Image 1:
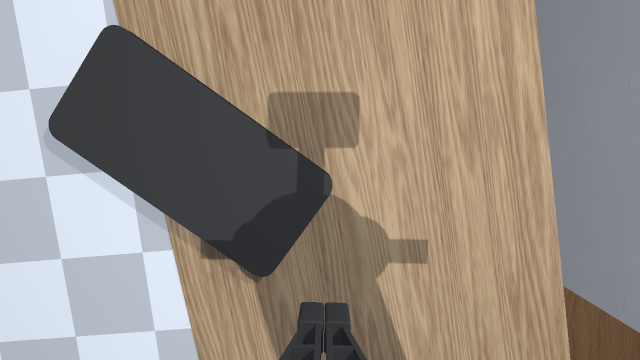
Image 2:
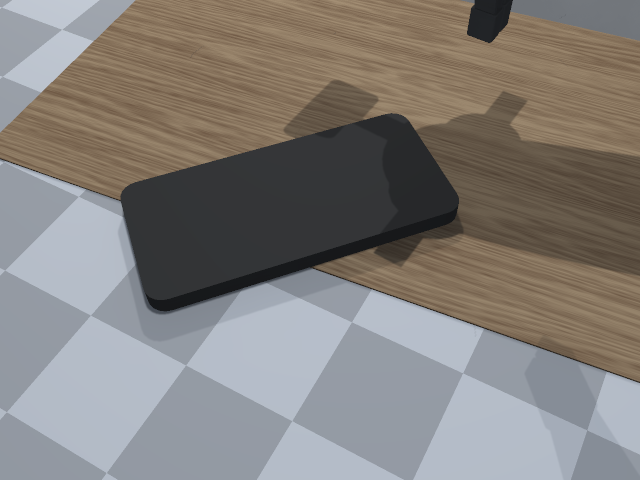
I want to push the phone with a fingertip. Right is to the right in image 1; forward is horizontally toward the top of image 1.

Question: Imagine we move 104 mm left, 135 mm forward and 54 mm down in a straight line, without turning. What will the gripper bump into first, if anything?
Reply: Nothing
